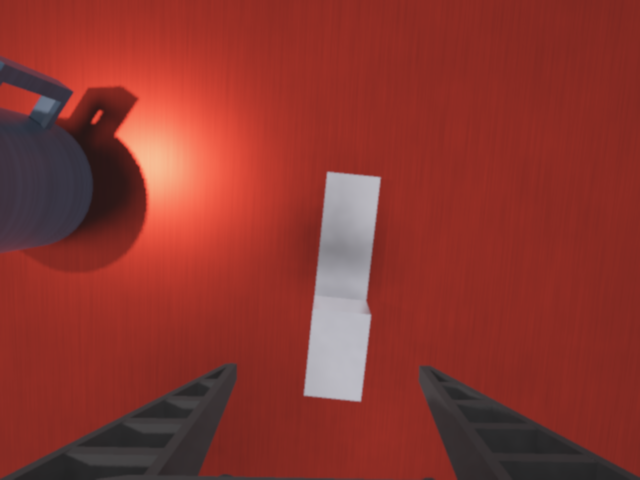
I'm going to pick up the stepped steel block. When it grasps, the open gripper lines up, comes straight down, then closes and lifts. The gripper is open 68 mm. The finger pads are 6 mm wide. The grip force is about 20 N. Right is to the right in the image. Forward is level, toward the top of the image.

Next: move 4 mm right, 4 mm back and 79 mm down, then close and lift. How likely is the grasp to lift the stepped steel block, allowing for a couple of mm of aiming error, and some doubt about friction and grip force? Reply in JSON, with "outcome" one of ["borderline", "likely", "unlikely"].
{"outcome": "unlikely"}
